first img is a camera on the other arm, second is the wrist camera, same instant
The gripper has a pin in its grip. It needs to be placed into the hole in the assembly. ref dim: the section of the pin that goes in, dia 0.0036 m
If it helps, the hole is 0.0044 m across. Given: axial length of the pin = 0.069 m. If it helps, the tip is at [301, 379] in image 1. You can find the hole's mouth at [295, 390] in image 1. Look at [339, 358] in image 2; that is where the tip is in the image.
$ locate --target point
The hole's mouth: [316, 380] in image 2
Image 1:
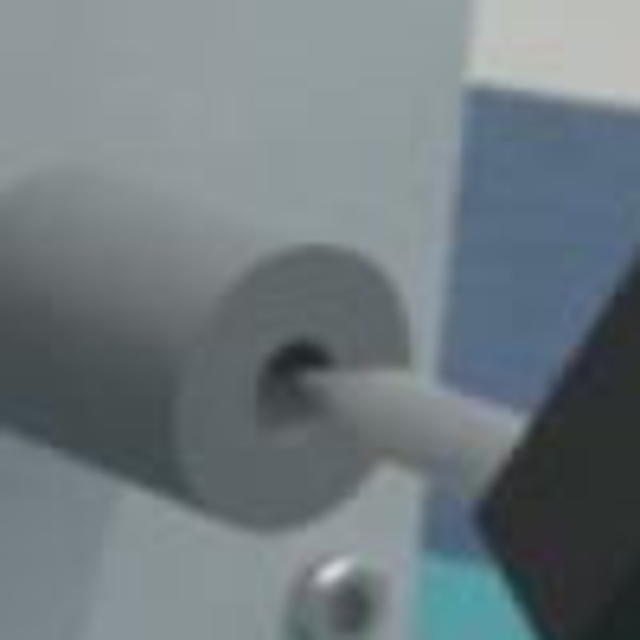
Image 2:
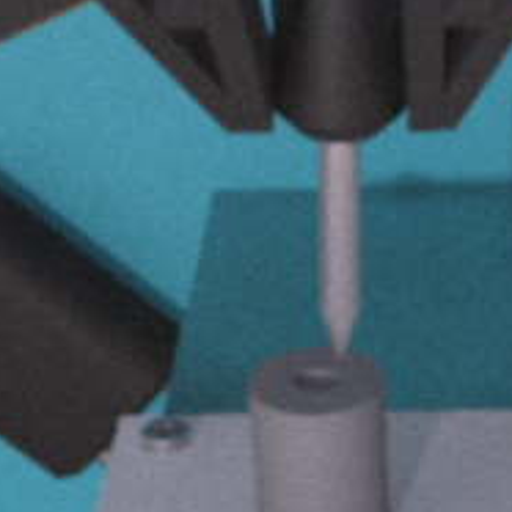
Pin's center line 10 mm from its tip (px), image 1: [454, 441]
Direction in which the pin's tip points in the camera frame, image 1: [-0.46, -0.33, 0.83]
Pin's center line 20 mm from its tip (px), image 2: [339, 151]
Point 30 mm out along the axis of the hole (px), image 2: [298, 67]
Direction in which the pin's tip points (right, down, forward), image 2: [-0.02, 0.85, 0.53]
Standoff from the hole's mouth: 3 mm
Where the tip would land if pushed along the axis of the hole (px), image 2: [341, 387]
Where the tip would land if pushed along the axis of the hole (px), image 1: [254, 361]
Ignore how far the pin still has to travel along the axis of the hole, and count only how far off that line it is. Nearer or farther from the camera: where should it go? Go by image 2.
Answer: farther
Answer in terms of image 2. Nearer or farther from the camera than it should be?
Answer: nearer
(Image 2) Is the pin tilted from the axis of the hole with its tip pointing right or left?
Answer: Left
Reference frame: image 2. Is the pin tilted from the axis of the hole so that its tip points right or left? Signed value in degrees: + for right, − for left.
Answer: -2
